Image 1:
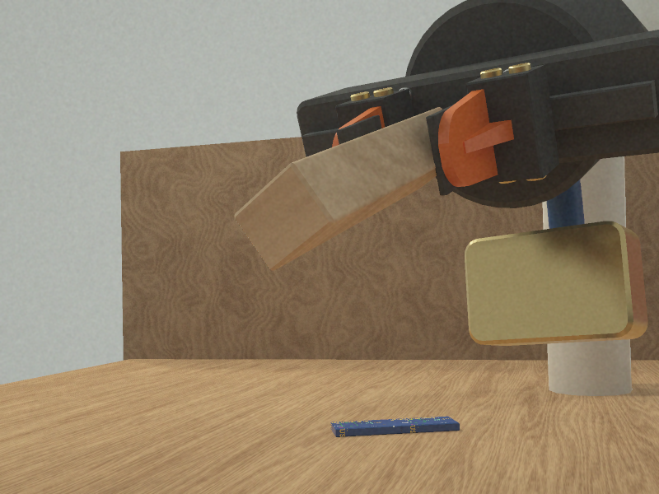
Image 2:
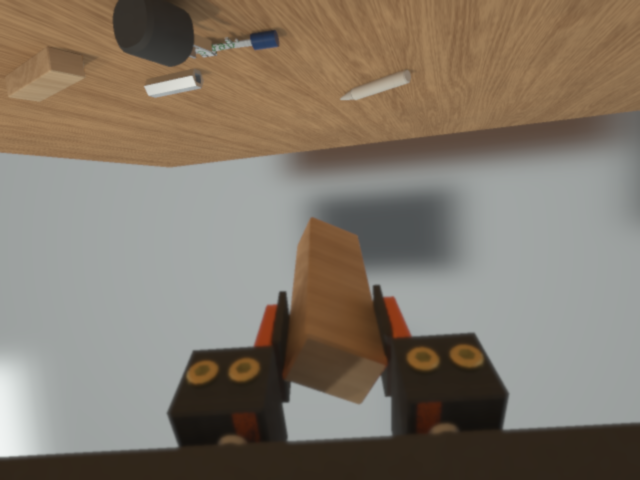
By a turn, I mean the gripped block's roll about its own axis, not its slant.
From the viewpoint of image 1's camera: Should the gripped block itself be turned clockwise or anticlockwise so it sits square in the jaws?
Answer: Clockwise
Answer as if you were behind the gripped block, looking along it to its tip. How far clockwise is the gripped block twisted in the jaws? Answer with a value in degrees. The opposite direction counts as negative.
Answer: +28
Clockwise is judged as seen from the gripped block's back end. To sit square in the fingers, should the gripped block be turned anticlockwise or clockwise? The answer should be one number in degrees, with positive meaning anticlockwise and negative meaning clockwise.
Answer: +28
